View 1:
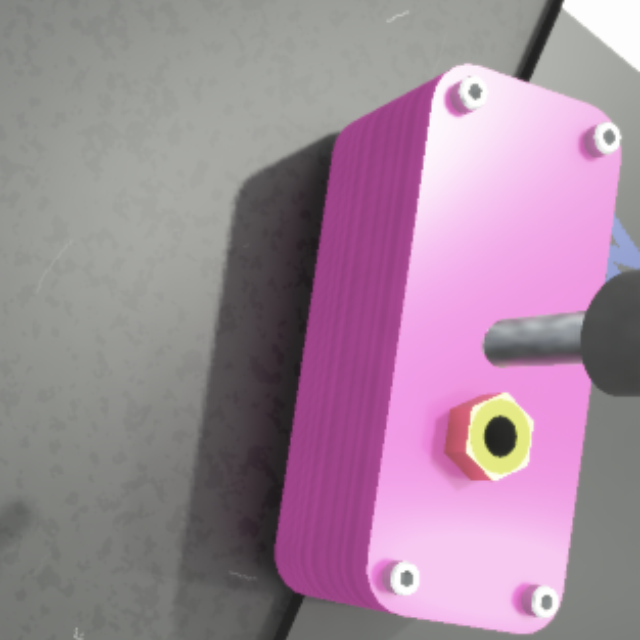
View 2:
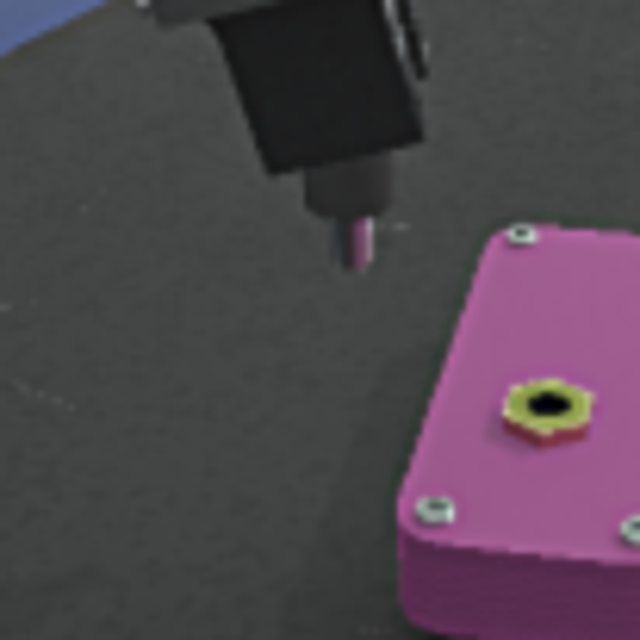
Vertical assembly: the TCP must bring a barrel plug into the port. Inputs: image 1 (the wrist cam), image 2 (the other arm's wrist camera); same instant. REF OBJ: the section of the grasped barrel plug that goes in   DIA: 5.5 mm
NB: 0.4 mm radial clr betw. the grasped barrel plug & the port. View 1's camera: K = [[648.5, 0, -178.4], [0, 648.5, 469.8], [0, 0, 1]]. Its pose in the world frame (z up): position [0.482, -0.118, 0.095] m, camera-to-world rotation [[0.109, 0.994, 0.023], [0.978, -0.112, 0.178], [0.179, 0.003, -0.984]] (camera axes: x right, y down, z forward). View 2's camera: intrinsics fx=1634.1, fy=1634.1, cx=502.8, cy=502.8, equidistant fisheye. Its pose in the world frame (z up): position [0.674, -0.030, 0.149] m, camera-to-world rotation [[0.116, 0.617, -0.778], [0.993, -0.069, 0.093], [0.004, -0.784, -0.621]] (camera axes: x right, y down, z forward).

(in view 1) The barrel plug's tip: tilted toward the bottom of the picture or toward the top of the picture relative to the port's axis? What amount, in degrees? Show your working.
Tip at (494, 343)
10 mm back along its center line: (614, 335)
If it were straight, that would be at (614, 325)
The difference has a component of 10.0 px toward the bottom of the picture
At about 10.03 px/mm, that's 10.0 / 10.03 = 1.0 mm
Its back end leans asin(1.0 / 10) = 6° that way, so its tip points toward the top of the picture
=> 6 degrees up
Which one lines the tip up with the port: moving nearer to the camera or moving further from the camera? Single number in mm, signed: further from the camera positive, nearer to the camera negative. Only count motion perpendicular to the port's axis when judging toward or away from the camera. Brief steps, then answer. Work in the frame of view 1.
View 1: tip at (494, 343), port at (500, 436)
View 2: tip at (353, 263), port at (548, 404)
Let g be the gap along the axis, d the offset away from view 1's camera, and s the offset downward in view 1
s ≈ -12.0 mm
In view 1 it looks -0.2 mm out along the axis: 0.83 g + 0.55 d + 0.03 s = -0.2
In view 2 it looks -27.3 mm across the axis (right is positive): 0.99 d + 0.13 s = -27.3
Solving: g = 17.4 mm, d = -26.0 mm
=> +26.0
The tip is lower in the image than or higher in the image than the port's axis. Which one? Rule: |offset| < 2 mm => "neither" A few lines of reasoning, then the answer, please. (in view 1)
Tip at (494, 343), port at (500, 436)
Gap along the axis ≈ 17.2 mm
Pushed straight in, it lands at (348, 366)
Its miss has a component of 83.0 px toward the top of the picture
Scale that way ≈ 6.91 px/mm
Offset = 83.0 / 6.91 = 12.0 mm
=> Higher
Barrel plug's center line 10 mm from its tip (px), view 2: (349, 203)
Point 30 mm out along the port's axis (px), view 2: (552, 214)
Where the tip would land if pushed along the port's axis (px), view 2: (358, 367)
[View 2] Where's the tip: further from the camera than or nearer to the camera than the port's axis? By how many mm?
10.4 mm further
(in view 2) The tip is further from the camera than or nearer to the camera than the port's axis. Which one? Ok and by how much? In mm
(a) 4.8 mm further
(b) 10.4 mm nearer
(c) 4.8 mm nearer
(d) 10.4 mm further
d
